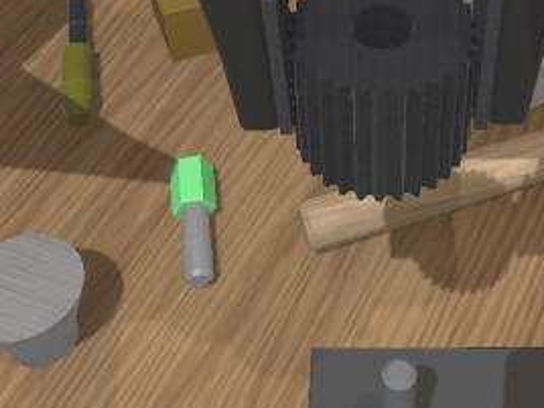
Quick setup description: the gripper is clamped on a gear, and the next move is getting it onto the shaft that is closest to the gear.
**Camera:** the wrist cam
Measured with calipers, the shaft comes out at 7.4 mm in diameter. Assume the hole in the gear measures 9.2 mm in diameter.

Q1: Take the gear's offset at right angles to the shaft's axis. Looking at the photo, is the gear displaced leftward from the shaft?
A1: Yes
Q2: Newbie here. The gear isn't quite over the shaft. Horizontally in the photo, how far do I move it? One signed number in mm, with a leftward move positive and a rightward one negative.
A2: -2.7 mm
